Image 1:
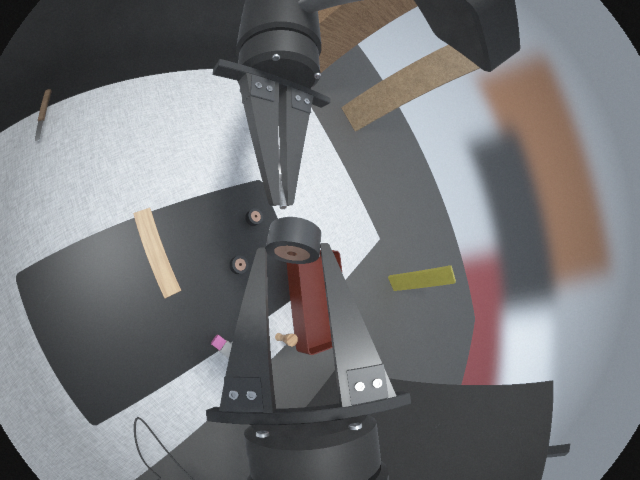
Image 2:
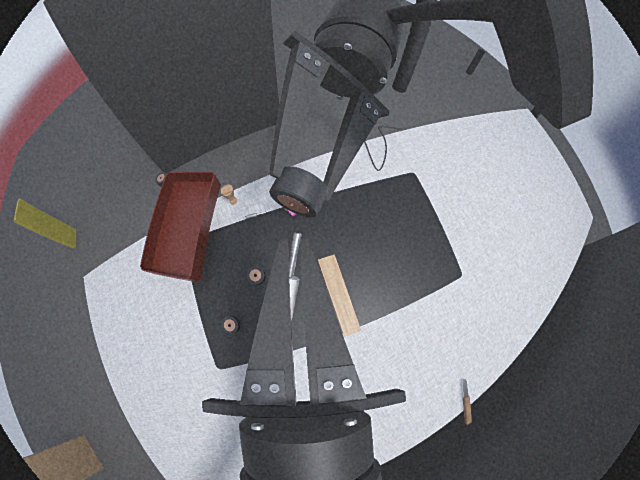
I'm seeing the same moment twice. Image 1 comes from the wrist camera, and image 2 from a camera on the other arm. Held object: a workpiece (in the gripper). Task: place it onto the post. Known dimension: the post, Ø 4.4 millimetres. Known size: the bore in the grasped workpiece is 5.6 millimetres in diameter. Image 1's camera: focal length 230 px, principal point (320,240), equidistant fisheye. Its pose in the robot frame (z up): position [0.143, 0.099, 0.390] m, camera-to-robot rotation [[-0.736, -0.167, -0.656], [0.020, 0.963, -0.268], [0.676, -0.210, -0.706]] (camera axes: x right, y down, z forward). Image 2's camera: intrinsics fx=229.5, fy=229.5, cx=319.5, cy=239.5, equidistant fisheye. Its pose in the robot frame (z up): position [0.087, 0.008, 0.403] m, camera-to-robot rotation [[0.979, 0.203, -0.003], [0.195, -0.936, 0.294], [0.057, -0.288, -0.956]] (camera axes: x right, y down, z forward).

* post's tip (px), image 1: (283,207)
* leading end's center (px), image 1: (295,230)
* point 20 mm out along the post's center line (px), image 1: (289,235)
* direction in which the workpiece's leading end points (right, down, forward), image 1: [0.09, -0.89, 0.46]
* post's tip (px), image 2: (297,232)
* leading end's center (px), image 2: (292,204)
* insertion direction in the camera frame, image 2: [-0.20, 0.98, 0.06]
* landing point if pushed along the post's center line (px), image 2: (287,230)
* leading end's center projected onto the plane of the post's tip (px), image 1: (291,210)

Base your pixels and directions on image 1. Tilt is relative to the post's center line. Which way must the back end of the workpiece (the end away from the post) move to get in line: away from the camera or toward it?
Toward it

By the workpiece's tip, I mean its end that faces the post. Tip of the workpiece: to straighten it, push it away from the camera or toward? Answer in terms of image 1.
Away

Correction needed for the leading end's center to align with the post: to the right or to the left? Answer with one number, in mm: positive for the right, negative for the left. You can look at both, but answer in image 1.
-4

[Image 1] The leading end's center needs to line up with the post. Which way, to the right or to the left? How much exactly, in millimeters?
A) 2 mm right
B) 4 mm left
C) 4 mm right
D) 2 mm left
B

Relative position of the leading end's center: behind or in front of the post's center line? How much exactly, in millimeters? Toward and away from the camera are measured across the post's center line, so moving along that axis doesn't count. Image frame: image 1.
4 mm behind

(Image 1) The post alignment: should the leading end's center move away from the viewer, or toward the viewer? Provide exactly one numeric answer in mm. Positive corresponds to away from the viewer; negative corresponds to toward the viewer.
-4

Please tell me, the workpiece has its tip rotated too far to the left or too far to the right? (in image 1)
Too far to the right.

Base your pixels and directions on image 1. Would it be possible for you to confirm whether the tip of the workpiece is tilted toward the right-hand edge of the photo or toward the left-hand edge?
It is tilted toward the right-hand edge.
